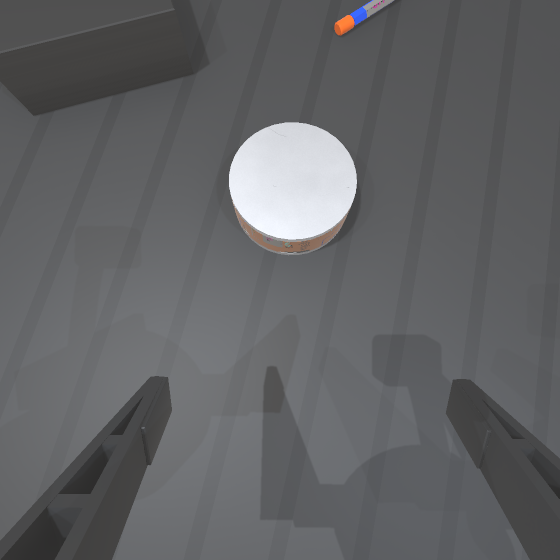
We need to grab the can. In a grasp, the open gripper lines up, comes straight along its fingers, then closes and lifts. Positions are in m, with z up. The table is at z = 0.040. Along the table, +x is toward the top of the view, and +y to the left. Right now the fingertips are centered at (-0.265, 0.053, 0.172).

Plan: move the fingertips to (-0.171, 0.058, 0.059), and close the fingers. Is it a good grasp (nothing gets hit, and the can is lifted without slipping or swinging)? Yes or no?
No

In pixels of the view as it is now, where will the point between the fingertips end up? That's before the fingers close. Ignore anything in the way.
(287, 239)
